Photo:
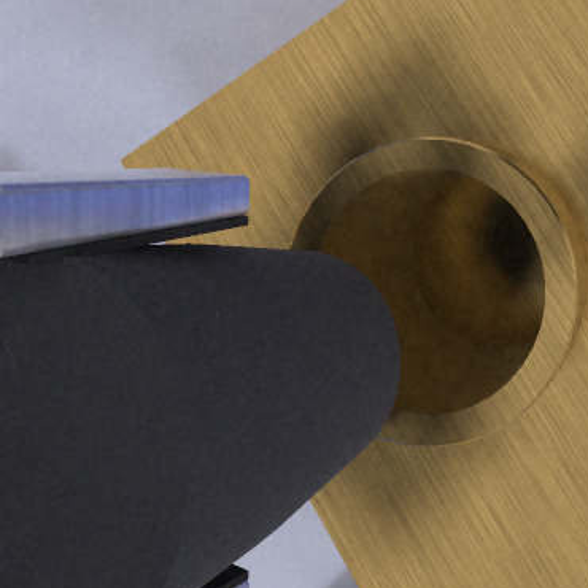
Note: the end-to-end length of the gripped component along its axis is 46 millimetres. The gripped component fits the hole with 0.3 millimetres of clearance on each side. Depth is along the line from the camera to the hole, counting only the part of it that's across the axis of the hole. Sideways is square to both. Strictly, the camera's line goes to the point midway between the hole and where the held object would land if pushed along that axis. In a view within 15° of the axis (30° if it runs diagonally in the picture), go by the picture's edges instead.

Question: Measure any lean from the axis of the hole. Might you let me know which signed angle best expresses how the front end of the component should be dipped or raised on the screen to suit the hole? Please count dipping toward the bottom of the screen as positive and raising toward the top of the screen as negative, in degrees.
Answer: -4.1°

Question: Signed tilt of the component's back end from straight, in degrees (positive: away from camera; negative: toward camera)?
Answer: +5.4°

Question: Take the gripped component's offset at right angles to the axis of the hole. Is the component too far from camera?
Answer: Yes

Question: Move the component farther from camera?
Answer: No

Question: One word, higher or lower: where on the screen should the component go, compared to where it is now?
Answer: higher
